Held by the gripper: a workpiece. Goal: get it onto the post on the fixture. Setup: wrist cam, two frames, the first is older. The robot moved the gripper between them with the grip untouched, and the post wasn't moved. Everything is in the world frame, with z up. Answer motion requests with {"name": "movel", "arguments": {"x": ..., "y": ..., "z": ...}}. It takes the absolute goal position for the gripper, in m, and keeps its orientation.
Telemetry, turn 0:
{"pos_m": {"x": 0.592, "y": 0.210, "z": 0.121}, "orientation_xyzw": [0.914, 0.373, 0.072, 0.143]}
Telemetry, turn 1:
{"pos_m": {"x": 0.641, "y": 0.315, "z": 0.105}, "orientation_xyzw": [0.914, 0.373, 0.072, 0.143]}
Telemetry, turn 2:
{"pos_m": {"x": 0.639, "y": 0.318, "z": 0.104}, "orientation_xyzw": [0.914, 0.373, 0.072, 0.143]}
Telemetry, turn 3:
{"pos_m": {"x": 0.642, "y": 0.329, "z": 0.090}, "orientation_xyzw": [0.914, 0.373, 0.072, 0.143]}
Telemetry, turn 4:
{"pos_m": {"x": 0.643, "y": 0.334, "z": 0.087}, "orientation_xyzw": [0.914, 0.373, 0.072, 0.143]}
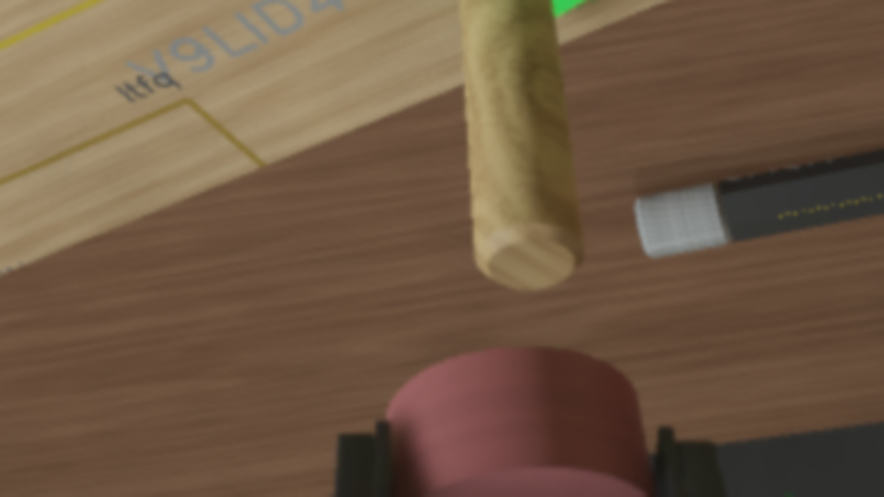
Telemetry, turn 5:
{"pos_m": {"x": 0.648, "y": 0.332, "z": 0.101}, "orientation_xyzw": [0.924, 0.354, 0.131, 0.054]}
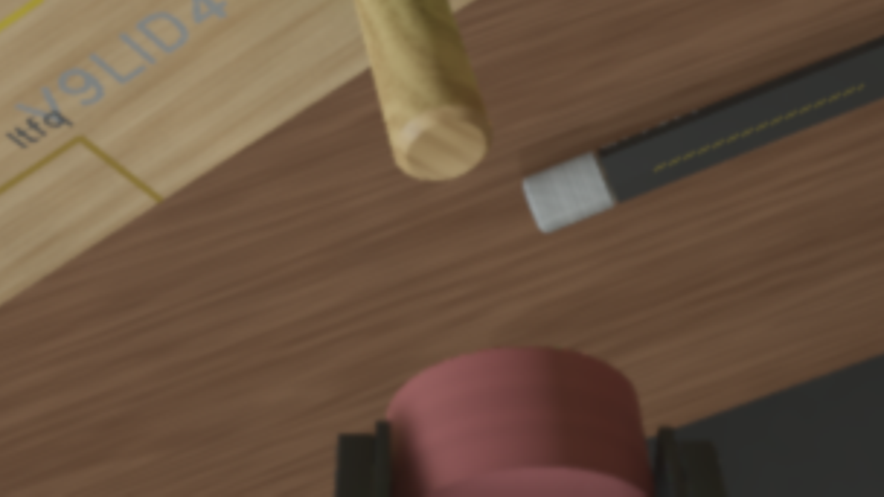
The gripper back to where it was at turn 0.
{"name": "movel", "arguments": {"x": 0.592, "y": 0.210, "z": 0.121}}
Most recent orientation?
[0.924, 0.354, 0.131, 0.054]
